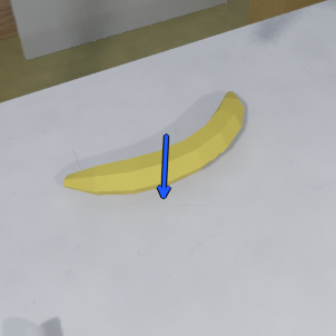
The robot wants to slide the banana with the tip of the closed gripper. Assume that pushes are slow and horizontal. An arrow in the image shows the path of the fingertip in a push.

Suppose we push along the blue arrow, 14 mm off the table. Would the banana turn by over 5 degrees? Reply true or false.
true
